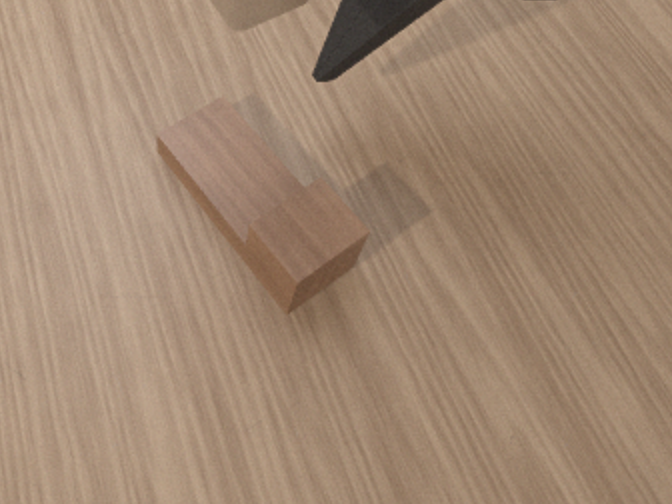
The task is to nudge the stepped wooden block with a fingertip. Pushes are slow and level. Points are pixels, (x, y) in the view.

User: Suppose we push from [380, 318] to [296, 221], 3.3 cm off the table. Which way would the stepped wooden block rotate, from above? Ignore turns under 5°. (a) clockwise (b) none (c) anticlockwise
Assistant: b
